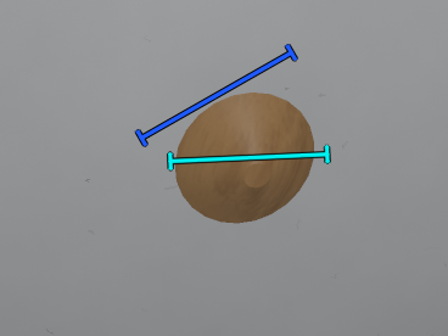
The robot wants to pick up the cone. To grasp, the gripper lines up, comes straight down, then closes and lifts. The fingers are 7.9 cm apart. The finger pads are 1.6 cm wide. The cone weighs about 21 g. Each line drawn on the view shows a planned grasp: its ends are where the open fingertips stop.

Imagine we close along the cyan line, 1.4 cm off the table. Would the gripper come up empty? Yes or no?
Yes
